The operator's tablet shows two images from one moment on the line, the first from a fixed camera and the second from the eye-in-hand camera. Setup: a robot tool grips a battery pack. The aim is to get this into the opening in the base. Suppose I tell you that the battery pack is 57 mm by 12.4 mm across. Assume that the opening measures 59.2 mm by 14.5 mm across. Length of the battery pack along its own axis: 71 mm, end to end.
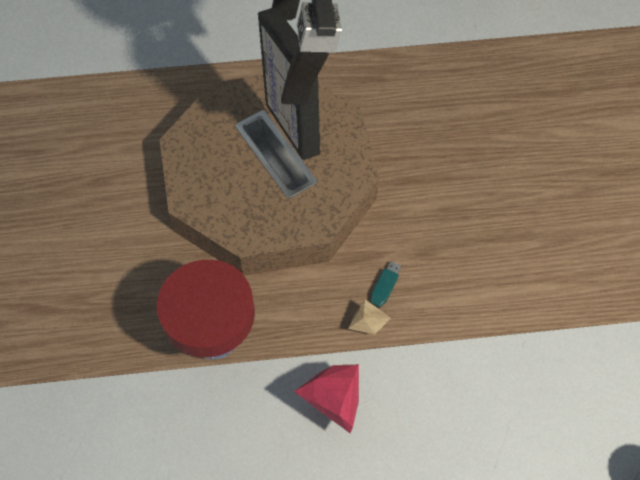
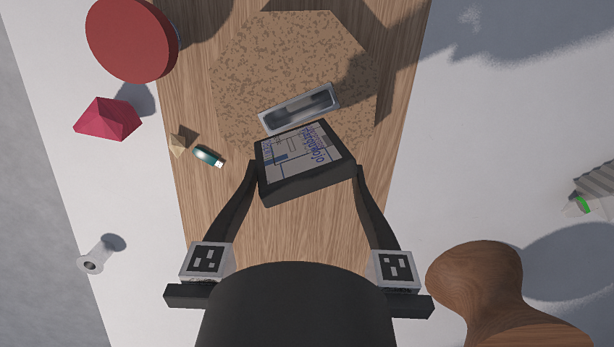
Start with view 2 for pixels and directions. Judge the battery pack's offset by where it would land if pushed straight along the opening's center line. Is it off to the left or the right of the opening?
left
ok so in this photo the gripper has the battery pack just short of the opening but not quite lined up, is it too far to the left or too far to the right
too far to the left
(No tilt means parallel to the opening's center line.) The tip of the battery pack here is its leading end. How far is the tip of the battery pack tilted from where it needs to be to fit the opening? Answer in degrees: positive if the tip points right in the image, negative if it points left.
-12°
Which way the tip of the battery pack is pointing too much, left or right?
It points too much to the left.
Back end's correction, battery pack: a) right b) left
b
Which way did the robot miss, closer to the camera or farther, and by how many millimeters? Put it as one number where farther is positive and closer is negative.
+12 mm
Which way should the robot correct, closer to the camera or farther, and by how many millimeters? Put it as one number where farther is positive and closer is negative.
-12 mm
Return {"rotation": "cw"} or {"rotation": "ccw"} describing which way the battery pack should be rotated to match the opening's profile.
{"rotation": "ccw"}
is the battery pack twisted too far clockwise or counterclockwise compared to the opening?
clockwise
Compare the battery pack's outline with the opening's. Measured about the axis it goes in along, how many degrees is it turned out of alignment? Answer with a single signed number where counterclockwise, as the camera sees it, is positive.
-7 degrees
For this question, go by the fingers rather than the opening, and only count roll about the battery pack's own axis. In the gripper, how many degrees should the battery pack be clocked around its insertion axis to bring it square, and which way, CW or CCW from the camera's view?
19° CW
